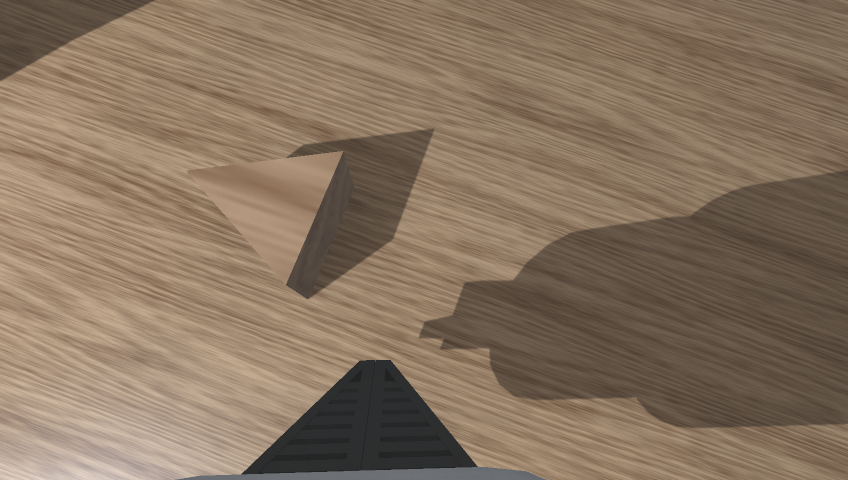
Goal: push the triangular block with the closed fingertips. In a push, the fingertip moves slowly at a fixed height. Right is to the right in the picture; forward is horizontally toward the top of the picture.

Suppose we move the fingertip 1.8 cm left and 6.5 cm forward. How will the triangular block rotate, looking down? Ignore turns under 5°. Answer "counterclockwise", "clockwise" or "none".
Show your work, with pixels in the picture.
The push goes from (375, 367) to (328, 174).
In the picture, it goes mostly up.
The center of mass is at (285, 216). Projected to the push's height, it's at (282, 212).
The push's line passes right of the center of mass.
Pushing up, right of the center of mass, turns it counterclockwise.
Answer: counterclockwise
